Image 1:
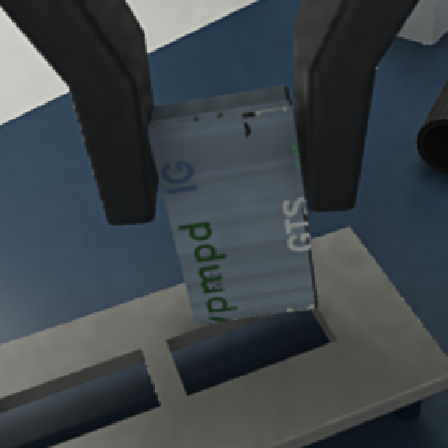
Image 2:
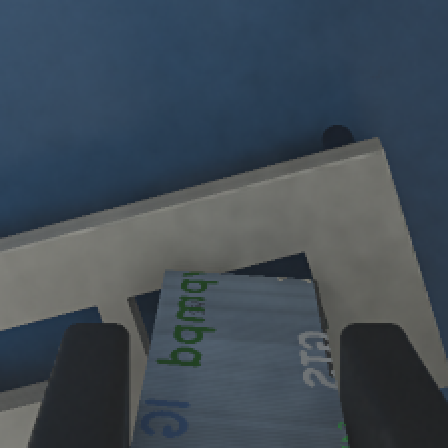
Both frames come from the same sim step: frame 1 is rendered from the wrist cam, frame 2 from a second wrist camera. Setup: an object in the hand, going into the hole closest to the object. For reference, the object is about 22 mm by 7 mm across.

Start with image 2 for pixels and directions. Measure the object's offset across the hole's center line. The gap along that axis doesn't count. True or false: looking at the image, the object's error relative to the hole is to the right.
True

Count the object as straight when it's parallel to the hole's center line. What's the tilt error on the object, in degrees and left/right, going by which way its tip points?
3° right

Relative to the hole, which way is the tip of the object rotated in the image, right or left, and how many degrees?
Right, 3 degrees

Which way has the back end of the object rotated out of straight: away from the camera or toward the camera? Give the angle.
Toward the camera, 10°

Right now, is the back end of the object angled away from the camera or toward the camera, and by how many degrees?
Toward the camera, 10 degrees

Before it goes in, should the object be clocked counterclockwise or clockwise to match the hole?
counterclockwise

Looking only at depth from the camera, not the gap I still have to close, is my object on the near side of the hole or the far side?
It's on the near side.
